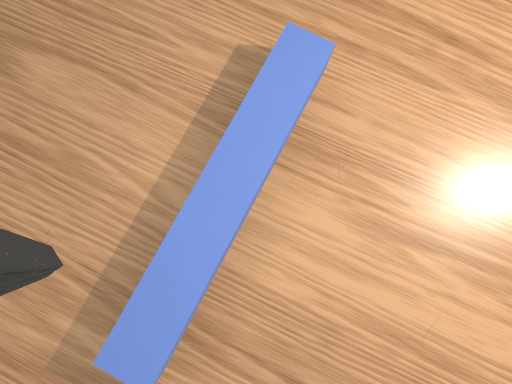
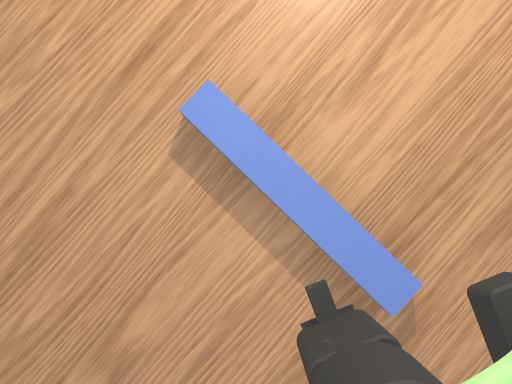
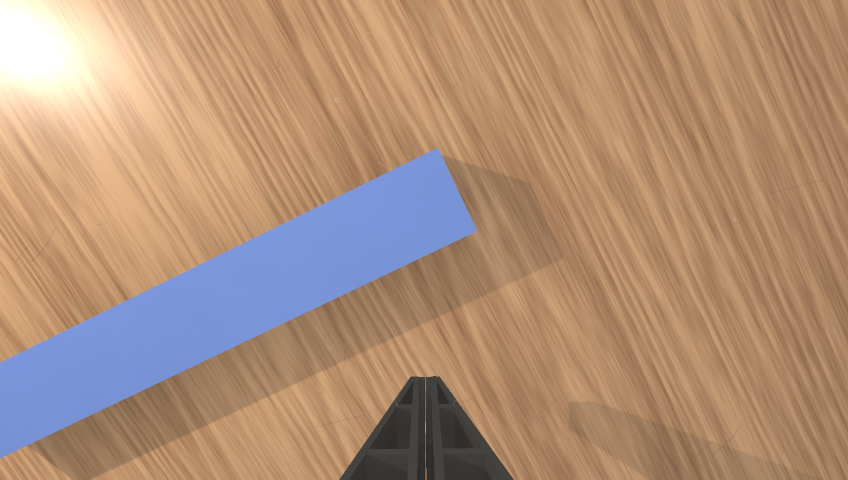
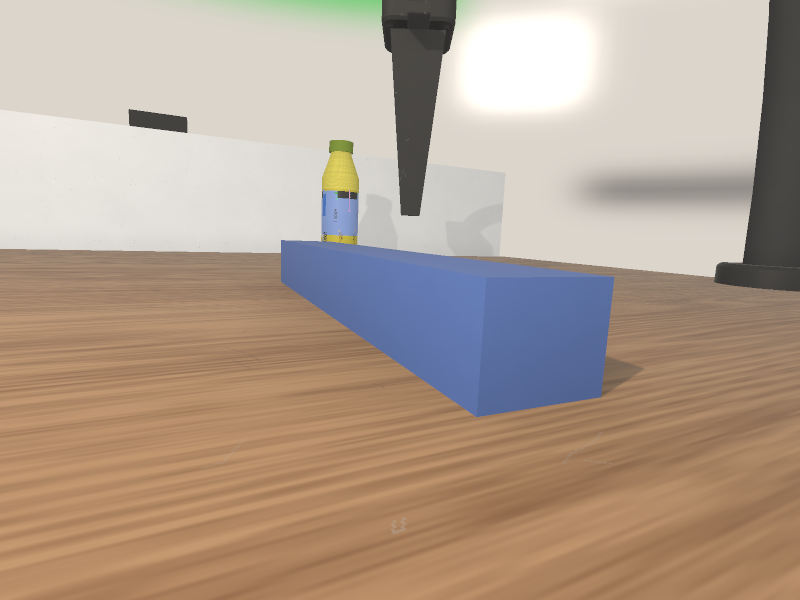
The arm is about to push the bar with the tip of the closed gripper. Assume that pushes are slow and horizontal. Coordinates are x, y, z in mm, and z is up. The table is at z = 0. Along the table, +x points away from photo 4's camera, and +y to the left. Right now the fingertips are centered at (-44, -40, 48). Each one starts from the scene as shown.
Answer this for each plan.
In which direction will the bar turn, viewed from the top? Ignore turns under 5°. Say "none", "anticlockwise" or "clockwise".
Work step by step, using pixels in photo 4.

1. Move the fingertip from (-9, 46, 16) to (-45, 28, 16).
Center of mass: (363, 280)
Path: (292, 256) to (305, 260)
The line of the push goes through the center of mass.
That leaves almost no lever to turn it.
Answer: none

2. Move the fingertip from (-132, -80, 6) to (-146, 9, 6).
Center of mass: (363, 280)
Path: (494, 302) to (300, 299)
Looking along the push, its line passes 5 mm left of the center of mass.
Pushing on the left turns it clockwise.
Answer: clockwise
